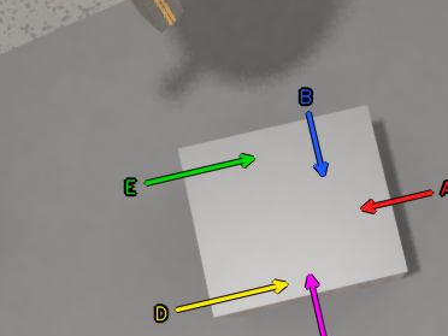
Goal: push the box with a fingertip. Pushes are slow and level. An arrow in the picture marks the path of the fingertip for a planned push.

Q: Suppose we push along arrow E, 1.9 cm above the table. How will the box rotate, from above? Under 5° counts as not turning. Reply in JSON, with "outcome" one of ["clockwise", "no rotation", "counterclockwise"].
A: {"outcome": "clockwise"}
